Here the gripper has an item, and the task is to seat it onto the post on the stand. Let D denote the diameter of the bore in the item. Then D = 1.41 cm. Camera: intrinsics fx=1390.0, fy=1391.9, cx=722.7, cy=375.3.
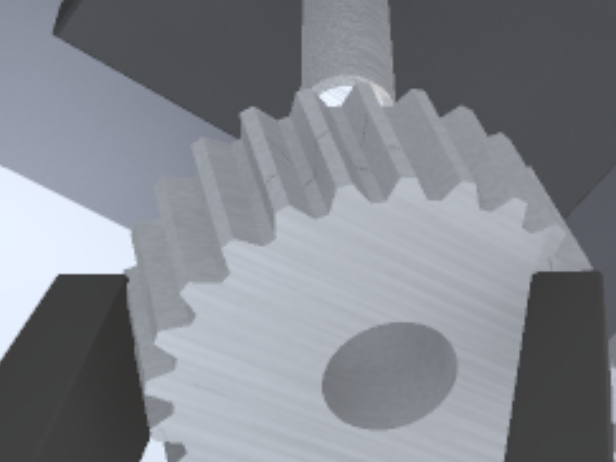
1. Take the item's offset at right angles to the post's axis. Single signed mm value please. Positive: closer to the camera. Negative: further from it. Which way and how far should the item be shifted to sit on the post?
-3.2
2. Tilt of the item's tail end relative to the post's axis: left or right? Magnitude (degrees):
Right, 12°
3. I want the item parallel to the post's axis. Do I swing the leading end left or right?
Right
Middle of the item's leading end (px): (350, 274)
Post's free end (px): (349, 120)
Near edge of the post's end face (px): (348, 85)
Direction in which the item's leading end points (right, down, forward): [-0.40, -0.61, 0.69]
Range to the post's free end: 19.7 cm
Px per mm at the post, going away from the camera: 6.5
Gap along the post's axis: 38.6 mm
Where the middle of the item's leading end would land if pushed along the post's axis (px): (346, 99)
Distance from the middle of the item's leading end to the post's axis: 3.2 mm
